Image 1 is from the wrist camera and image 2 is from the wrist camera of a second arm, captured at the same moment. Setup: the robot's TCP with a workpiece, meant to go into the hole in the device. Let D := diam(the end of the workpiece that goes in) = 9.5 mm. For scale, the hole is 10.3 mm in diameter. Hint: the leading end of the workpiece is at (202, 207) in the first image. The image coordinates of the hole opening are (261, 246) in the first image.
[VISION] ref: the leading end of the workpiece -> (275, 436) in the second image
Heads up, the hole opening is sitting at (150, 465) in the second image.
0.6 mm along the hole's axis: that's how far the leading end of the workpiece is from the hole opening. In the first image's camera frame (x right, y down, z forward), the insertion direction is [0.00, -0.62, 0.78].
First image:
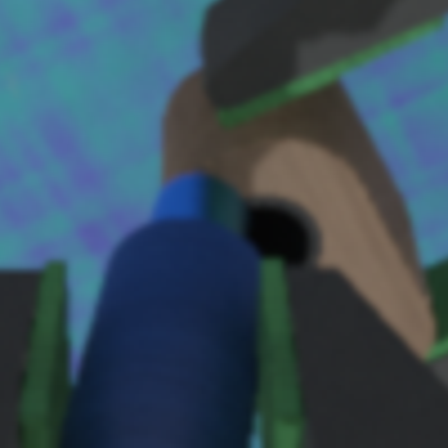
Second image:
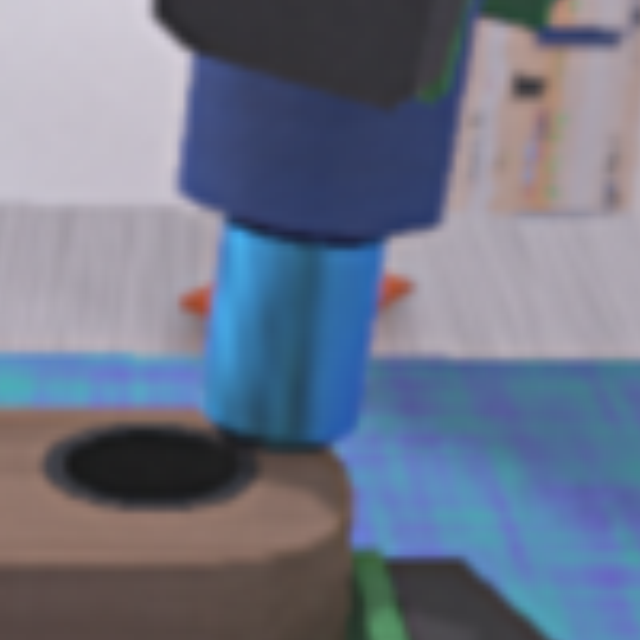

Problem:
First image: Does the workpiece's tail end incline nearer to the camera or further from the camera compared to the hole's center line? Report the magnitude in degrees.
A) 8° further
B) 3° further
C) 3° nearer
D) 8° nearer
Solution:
C
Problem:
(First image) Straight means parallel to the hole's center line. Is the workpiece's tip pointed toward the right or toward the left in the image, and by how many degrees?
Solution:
Toward the right, 7°
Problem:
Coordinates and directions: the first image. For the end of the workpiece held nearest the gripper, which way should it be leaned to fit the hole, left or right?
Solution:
right
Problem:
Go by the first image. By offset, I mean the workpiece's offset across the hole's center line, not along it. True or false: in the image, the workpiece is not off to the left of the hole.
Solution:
False
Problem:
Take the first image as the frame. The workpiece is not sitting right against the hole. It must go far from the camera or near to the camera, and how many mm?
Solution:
Far from the camera, by 6 mm.
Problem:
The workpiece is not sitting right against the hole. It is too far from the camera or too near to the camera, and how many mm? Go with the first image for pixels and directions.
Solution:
Too near to the camera, by 6 mm.
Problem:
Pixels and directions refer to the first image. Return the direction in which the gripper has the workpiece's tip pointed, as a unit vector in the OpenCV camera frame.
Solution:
[0.11, -0.58, 0.81]
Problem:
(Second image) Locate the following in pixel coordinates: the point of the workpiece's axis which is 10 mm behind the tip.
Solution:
(299, 271)
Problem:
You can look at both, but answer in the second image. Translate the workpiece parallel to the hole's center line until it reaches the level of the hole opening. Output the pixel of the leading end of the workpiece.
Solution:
(274, 445)
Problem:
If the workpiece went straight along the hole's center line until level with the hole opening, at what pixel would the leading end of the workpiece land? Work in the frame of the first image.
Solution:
(202, 204)
